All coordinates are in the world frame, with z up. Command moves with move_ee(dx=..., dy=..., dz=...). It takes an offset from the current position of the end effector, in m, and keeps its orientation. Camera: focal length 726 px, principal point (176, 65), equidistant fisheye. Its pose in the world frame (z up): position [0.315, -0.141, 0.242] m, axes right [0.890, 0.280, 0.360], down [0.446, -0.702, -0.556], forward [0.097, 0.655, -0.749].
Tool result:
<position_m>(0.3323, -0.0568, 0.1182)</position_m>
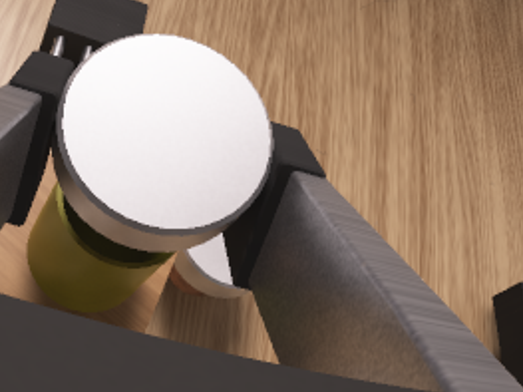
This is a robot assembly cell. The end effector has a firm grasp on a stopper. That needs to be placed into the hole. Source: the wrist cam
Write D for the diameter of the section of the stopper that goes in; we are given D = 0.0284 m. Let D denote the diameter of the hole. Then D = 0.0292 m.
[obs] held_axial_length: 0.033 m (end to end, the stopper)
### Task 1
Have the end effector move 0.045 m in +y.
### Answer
move_ee(dx=0.0000, dy=0.0450, dz=0.0000)

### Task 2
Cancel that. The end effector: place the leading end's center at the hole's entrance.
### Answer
move_ee(dx=0.0000, dy=-0.0002, dz=-0.0057)
